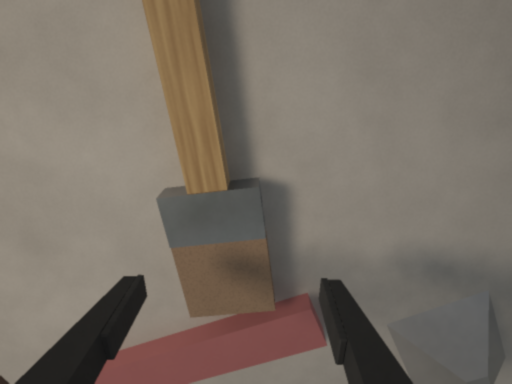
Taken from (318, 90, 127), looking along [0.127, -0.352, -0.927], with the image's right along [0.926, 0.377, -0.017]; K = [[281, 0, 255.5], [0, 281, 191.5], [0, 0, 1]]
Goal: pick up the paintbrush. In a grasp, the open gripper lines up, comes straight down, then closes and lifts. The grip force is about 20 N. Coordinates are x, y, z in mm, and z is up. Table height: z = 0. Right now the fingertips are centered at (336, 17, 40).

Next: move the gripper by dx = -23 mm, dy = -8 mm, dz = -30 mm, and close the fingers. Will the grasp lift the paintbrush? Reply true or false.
false

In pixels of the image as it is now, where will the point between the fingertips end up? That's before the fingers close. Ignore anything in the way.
(187, 241)

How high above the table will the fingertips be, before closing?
10 mm
